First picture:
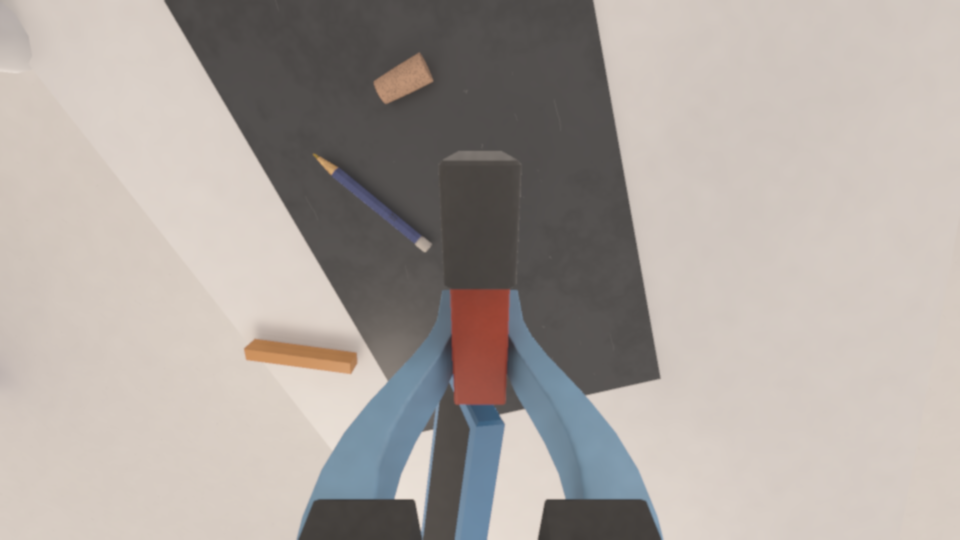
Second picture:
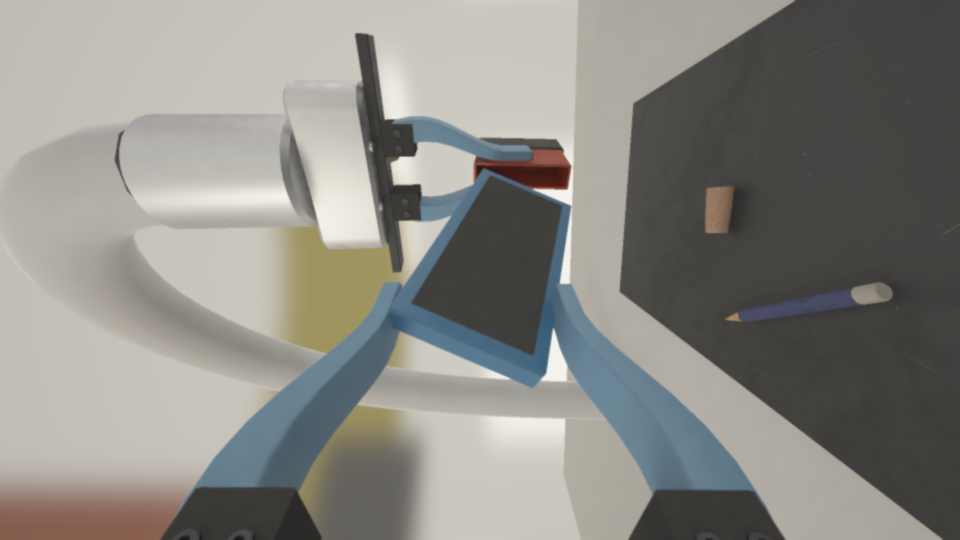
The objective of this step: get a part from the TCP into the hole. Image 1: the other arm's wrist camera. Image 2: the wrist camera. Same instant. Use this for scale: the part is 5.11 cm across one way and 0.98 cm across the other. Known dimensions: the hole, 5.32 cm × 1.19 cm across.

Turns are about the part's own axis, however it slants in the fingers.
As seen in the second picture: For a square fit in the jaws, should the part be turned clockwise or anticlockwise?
Anticlockwise
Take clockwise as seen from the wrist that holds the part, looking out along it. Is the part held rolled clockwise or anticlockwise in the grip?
Clockwise
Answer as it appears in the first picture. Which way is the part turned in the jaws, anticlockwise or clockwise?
Anticlockwise
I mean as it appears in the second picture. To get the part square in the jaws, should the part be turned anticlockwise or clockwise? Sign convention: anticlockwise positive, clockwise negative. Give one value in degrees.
16
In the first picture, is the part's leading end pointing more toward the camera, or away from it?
Toward
